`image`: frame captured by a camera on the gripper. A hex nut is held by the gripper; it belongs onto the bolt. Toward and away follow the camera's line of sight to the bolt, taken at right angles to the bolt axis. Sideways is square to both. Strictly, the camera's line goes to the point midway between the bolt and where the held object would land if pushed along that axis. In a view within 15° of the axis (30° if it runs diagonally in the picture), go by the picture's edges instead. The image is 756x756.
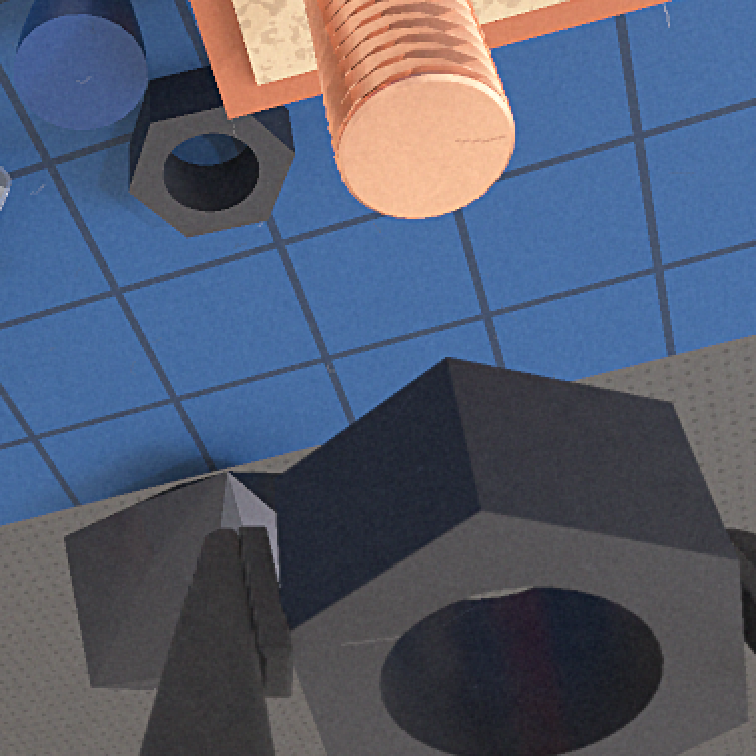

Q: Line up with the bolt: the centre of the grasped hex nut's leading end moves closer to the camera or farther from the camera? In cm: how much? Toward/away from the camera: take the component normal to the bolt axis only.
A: closer, 0.3 cm

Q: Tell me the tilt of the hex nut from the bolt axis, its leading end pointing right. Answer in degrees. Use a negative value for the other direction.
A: +1

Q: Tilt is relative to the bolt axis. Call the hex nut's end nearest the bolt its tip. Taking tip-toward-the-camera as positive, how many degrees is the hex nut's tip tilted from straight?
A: -6 degrees

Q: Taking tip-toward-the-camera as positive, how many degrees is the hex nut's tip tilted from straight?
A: -6 degrees
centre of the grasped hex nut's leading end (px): [482, 517]
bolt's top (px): [426, 152]
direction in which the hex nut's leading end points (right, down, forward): [0.05, -0.61, 0.79]
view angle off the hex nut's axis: 47°
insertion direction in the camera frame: [0.00, -0.69, 0.72]
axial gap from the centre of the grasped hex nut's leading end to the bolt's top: 4.7 cm
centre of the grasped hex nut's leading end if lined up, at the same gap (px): [520, 484]
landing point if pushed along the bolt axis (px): [399, 183]
